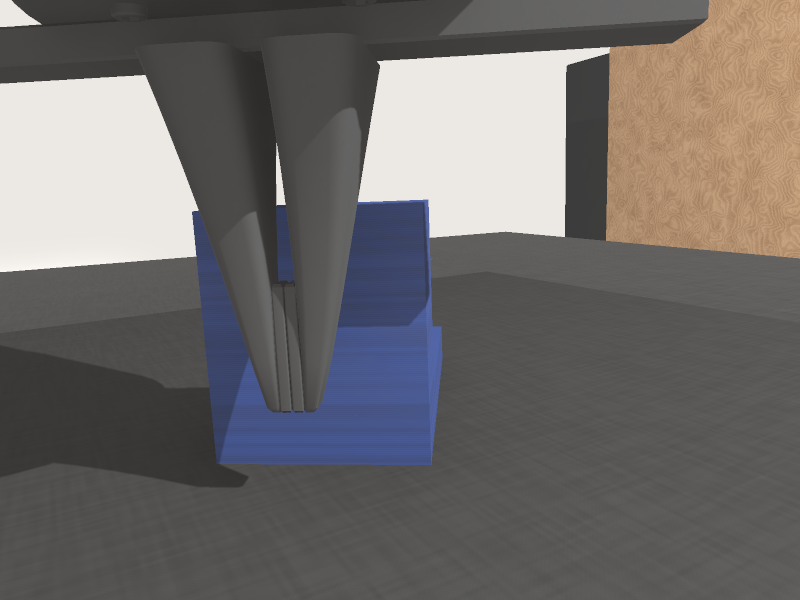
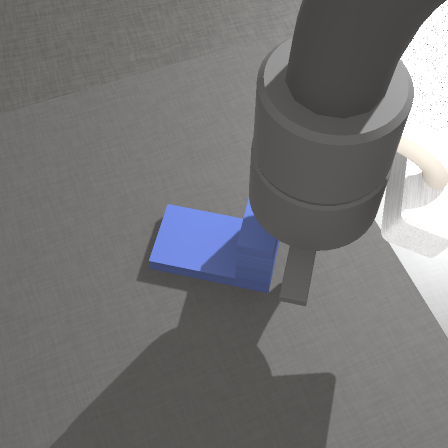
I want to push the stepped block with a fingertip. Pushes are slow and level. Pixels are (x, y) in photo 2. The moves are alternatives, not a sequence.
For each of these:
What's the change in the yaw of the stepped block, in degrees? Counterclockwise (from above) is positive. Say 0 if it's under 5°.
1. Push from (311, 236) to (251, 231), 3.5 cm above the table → 0
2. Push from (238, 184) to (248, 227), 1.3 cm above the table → -14
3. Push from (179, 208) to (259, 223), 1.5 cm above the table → -16
